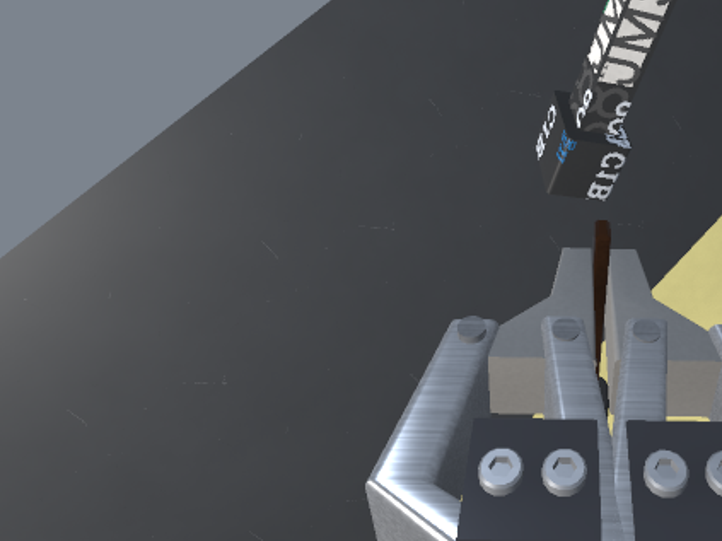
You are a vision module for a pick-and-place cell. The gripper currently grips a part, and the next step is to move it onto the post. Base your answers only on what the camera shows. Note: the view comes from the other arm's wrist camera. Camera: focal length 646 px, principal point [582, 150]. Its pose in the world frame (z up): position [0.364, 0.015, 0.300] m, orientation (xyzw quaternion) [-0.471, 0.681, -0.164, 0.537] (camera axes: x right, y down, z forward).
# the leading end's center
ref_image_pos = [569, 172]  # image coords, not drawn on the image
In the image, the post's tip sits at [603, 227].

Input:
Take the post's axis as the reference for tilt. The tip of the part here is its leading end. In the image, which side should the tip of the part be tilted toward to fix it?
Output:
Right
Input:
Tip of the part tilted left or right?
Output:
Left
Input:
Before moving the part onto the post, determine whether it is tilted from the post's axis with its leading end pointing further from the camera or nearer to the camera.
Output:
further
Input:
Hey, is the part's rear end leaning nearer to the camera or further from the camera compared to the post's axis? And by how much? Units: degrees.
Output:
2° nearer
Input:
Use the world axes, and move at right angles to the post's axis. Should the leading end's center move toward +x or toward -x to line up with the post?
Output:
+x
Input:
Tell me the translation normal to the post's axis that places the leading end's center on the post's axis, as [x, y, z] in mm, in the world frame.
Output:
[2.2, -5.2, -3.8]
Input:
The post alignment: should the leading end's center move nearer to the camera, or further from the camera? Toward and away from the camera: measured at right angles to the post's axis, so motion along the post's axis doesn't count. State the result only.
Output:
further
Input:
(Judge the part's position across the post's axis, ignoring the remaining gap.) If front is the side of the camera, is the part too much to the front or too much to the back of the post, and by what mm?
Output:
Too much to the front, 2.3 mm.
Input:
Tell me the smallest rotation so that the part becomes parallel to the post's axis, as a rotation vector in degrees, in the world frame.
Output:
[-16, 2, 0]
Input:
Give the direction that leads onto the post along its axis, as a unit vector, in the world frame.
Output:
[0.08, 0.61, -0.79]
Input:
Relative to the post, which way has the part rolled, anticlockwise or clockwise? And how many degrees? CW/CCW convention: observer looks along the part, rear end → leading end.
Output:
12° anticlockwise
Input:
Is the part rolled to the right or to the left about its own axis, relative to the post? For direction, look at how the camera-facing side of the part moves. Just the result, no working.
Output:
right
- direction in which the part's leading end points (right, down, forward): [-0.33, 0.78, 0.54]
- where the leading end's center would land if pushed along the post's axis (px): [567, 233]
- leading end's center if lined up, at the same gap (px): [607, 167]
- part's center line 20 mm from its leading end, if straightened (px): [574, 63]
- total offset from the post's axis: 6.8 mm
